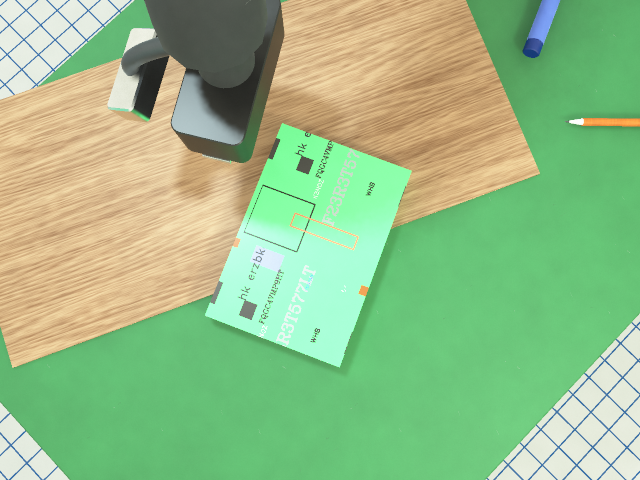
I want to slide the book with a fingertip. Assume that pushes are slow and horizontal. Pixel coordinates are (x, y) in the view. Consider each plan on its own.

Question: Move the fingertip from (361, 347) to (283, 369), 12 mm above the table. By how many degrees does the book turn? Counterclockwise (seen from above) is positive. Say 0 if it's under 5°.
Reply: -21

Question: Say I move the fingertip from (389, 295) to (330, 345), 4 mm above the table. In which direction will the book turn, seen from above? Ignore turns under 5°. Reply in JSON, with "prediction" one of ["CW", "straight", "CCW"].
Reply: {"prediction": "CW"}

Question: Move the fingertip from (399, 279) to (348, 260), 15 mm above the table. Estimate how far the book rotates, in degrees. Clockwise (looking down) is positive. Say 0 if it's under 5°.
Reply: 0

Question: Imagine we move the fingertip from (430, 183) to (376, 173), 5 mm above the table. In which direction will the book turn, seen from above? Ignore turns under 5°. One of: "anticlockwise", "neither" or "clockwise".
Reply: anticlockwise

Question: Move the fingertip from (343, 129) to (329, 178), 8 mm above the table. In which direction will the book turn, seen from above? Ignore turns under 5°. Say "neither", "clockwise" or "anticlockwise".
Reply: neither

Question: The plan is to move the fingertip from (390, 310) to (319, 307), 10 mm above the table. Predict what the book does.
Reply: It slides, and turns clockwise by about 20° (seen from above).
